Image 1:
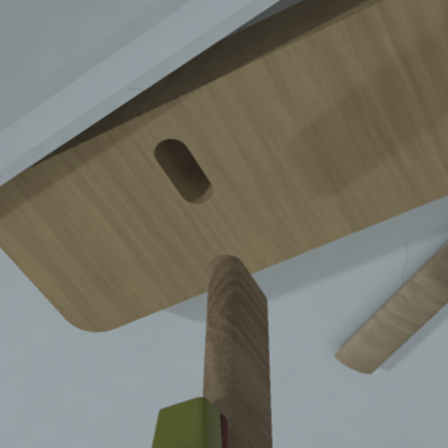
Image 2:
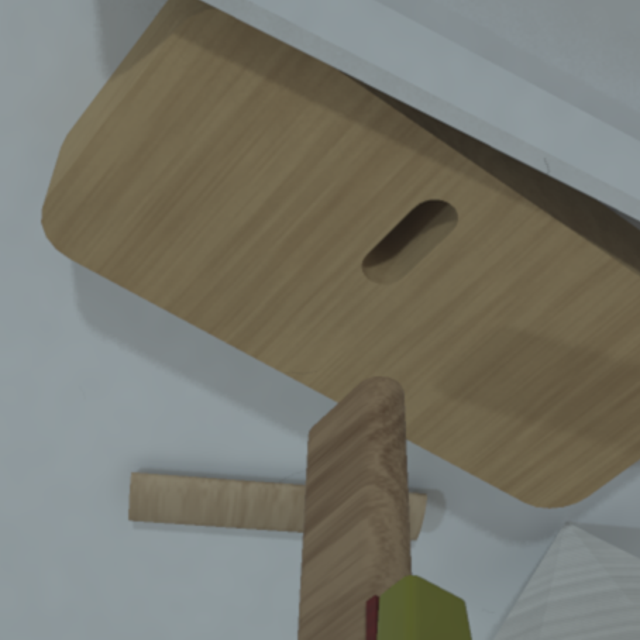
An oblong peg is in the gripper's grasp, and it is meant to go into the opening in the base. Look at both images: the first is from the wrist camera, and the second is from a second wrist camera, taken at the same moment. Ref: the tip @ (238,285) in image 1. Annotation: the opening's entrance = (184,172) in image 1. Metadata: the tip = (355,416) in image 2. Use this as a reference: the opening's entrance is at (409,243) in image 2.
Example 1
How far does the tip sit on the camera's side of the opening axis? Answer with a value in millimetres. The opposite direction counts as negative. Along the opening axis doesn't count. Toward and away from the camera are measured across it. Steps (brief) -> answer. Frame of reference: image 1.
Image 1: tip at (238,285), opening at (184,172)
Image 2: tip at (355,416), opening at (409,243)
Let g be the gap along the axis, d the offset away from image 1's camera, and s the offset to the right in image 1
s ≈ 9.6 mm
In image 1 it looks 20.0 mm out along the axis: 0.58 g + 0.82 d - 0.04 s = 20.0
In image 2 it looks -9.2 mm across the axis (right is positive): -0.95 d + 0.3 s = -9.2
Solving: g = 17.2 mm, d = 12.7 mm
Final answer: -12.7
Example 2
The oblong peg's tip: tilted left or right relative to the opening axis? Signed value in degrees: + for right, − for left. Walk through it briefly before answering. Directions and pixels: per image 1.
Tip at (238,285)
30 mm back along its center line: (237,426)
If it were straight, that would be at (246,423)
The difference has a component of 8.6 px left
At about 6.67 px/mm, that's 8.6 / 6.67 = 1.3 mm
Its rear end leans asin(1.3 / 30) = 2° that way, so its tip points right
Final answer: +2
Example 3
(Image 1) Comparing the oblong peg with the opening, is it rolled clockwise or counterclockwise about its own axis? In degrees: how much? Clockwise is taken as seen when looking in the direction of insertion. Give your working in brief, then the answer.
Across its tip, its midline runs from (223,290) to (254,279)
Matched to the opening, that would run from (223,290) to (254,279)
So it's rolled about 0°
Final answer: 0 degrees
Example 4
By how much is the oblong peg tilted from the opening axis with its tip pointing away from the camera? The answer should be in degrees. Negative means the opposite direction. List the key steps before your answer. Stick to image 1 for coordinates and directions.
If it were straight, the oblong peg would be seen about 43° from end-on
It's seen about 44° from end-on
Its rear end leans 44 - 43 = 1° away from the camera, so its tip points toward the camera
Final answer: -1
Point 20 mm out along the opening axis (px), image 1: (182,240)
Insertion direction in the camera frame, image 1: [-0.03, -0.58, 0.81]
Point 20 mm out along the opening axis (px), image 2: (420,347)
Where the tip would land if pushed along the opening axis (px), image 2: (351,323)
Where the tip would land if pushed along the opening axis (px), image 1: (235,223)
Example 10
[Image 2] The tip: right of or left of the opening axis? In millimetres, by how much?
8.6 mm left
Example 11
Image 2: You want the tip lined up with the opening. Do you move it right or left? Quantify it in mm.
8.6 mm right
